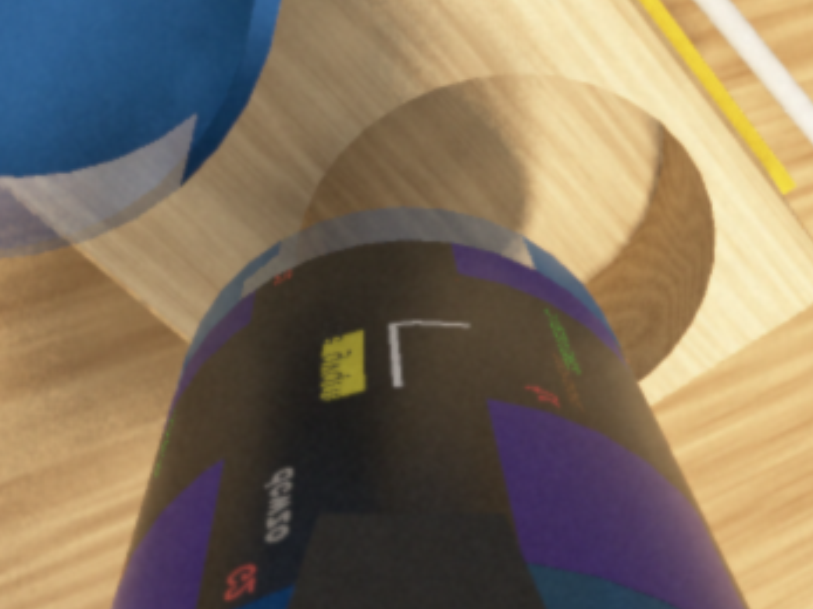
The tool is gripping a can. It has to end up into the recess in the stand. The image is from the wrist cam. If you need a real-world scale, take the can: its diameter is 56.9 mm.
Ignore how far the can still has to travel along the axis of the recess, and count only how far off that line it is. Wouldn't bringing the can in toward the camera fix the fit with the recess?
Yes
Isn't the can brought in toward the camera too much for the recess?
No
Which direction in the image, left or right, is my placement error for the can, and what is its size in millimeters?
Left, 16.7 mm
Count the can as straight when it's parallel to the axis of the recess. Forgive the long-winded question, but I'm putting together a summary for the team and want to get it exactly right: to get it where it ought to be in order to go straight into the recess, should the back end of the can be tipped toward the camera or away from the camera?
Away
